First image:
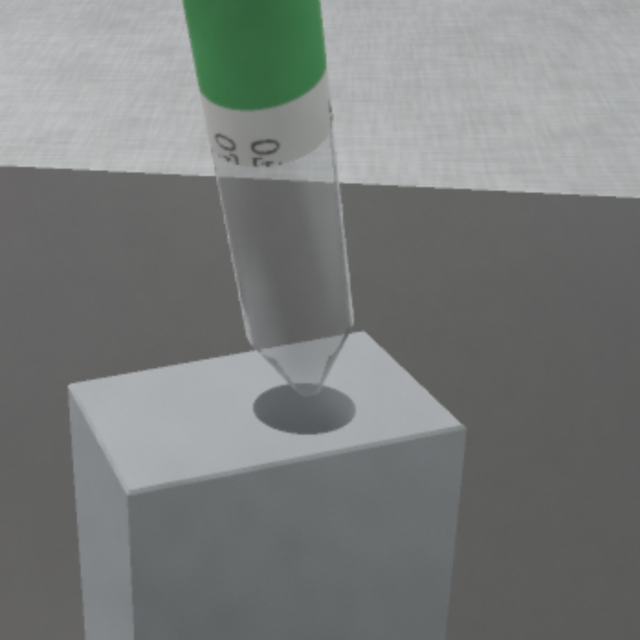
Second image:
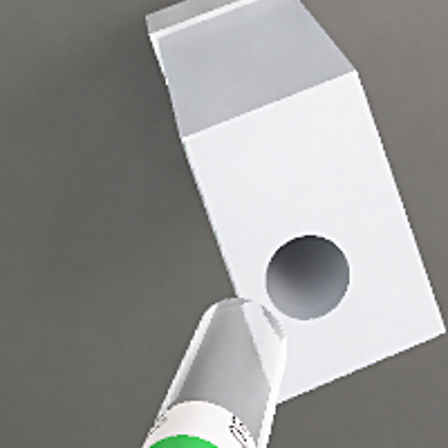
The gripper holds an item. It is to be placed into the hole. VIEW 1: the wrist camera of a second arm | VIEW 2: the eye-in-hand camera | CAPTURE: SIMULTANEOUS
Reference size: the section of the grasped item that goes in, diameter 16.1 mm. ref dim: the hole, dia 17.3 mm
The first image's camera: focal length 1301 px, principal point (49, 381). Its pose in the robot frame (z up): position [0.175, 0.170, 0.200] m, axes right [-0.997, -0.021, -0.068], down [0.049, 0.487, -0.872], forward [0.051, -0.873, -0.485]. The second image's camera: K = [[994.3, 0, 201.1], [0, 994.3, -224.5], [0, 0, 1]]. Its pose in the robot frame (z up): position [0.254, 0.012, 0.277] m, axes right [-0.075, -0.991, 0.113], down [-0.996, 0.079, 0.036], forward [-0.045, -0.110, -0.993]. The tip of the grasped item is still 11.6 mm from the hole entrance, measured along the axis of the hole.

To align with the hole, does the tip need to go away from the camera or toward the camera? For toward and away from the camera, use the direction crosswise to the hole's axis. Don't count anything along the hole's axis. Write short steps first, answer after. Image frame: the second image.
The second image: tip at (252, 312), hole at (307, 277)
The first image: tip at (308, 387), hole at (304, 408)
Let g be the gap along the axis, d the offset away from the second image's camera, and s the offset to the right in the second image
s ≈ -12.2 mm
In the second image it looks 1.3 mm out along the axis: 0.52 g + 0.85 d + 0.05 s = 1.3
In the first image it looks 3.3 mm out along the axis: 0.86 g + 0.21 d + 0.46 s = 3.3
Solving: g = 11.5 mm, d = -4.8 mm
So: away
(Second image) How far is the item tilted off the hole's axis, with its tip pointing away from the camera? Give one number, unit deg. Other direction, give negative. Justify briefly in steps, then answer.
Tip at (252, 312)
30 mm back along its center line: (225, 390)
If it were straight, that would be at (283, 421)
The difference has a component of 42.8 px toward the camera
At about 6.05 px/mm, that's 42.8 / 6.05 = 7.1 mm
Its back end leans asin(7.1 / 30) = 14° that way, so its tip points away from the camera
So: 14
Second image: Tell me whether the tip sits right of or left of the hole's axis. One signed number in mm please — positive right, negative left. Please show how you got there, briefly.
Tip at (252, 312), hole at (307, 277)
Gap along the axis ≈ 11.6 mm
Pushed straight in, it lands at (242, 278)
Its miss has a component of 61.7 px left
Scale that way ≈ 5.04 px/mm
Offset = 61.7 / 5.04 = 12.2 mm
So: -12.2
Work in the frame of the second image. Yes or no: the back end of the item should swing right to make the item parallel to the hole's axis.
yes
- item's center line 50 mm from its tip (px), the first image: (270, 130)
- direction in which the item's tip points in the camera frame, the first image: [0.24, 0.67, 0.70]
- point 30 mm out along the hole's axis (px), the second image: (346, 372)
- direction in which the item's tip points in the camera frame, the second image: [0.19, 0.11, 0.98]
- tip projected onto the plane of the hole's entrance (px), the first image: (306, 449)
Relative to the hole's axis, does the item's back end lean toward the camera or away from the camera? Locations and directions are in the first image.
toward
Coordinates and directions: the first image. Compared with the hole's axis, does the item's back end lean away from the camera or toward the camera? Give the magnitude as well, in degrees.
toward, 18°
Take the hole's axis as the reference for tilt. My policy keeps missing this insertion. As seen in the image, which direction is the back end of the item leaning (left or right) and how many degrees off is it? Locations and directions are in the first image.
Left, 7 degrees
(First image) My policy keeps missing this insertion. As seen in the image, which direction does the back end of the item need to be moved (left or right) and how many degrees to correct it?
Right, 7 degrees
